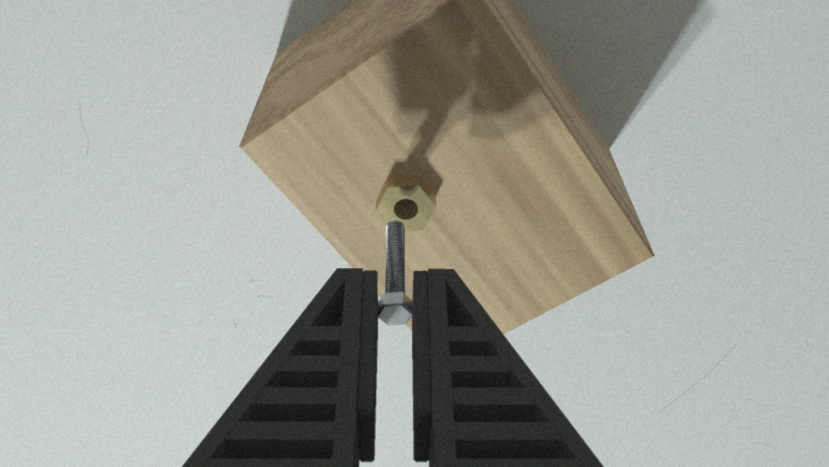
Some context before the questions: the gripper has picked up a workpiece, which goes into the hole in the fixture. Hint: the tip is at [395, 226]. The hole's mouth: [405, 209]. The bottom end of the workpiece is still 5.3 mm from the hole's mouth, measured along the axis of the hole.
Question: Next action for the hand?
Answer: Tilt the workpiece's rear end 11° toward the camera, pivoting on its tip. Shift the workpiece 1.5 mm right. Then guide it straight in.
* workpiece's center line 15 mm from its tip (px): [395, 299]
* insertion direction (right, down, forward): [0.00, -0.55, 0.83]
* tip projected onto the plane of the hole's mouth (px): [396, 208]
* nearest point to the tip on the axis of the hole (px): [405, 227]
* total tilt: 11°
